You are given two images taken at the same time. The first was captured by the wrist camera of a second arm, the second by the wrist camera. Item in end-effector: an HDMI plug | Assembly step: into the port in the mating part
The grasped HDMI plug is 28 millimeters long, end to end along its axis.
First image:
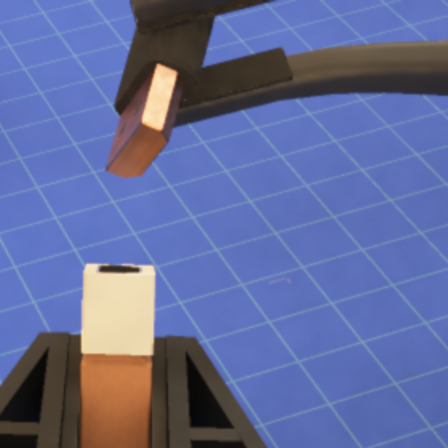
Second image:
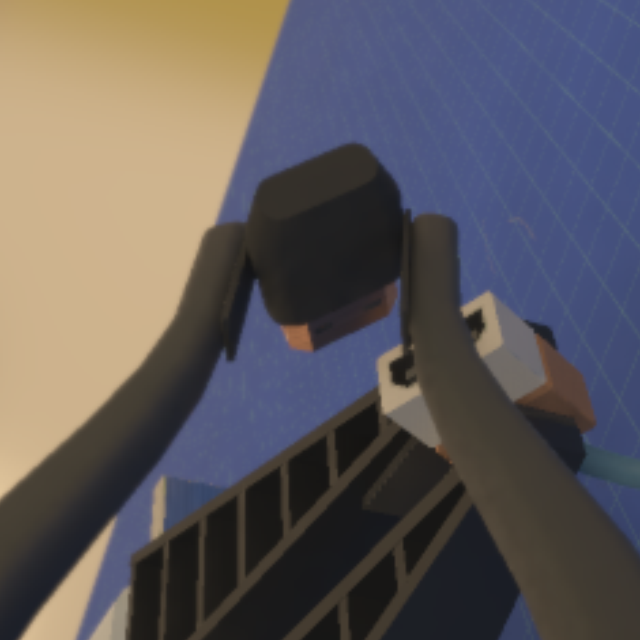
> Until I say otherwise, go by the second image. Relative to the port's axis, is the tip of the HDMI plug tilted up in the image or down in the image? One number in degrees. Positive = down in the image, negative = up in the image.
19

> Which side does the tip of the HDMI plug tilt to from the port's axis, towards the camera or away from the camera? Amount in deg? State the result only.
28° away

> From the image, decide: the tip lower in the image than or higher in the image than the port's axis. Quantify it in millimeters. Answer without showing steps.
4.0 mm lower

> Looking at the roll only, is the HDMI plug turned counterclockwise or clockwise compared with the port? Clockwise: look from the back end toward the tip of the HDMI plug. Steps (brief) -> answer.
Across its tip, its midline runs from (289, 345) to (396, 294)
Matched to the port, that would run from (285, 332) to (401, 307)
So it's rolled about 16° counterclockwise
Final answer: Counterclockwise

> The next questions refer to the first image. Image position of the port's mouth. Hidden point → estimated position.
(119, 269)

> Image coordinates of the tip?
(138, 154)

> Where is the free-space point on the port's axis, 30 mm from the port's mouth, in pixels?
(127, 33)

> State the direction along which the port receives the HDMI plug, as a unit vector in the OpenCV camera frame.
[-0.03, 0.99, 0.16]

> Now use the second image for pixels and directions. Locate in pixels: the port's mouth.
(437, 352)

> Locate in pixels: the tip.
(343, 319)

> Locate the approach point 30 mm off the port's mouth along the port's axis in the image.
(283, 227)

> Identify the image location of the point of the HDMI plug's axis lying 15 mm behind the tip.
(330, 251)

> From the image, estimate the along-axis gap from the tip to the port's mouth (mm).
14.9

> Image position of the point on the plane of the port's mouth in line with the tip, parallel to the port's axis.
(417, 377)

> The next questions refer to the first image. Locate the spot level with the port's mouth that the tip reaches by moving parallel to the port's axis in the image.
(134, 271)

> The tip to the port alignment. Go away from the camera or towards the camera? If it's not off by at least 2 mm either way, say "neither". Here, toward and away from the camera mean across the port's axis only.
Away

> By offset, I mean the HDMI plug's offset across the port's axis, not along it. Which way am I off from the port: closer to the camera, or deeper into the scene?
Closer to the camera.

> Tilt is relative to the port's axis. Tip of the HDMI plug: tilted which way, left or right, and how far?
12° to the left
